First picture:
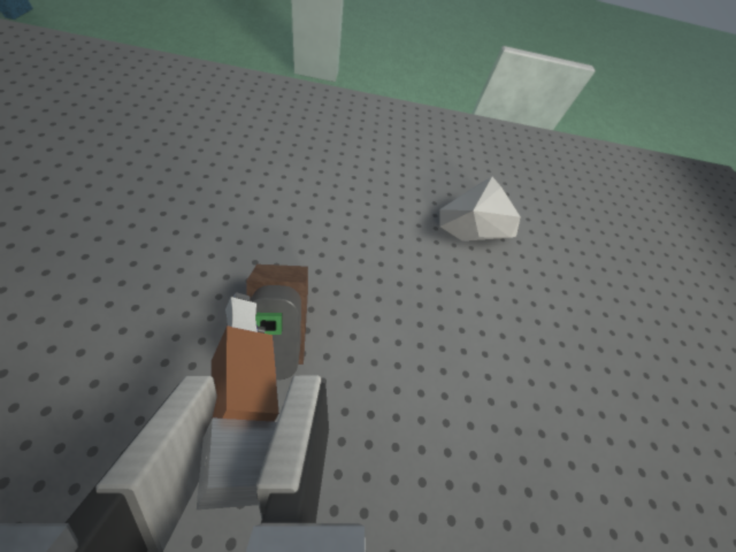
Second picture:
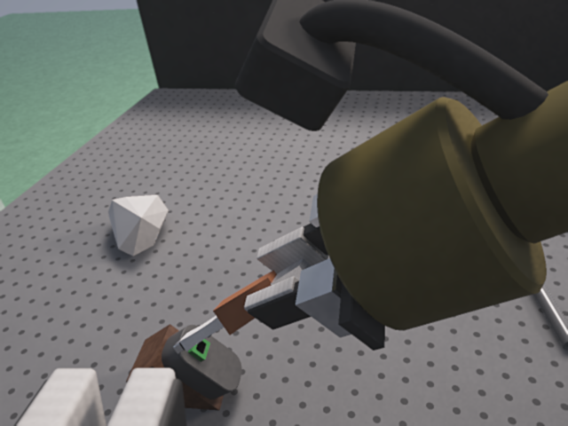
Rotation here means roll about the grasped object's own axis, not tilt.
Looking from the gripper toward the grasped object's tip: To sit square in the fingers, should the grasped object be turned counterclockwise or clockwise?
counterclockwise

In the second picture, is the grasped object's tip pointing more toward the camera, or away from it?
away
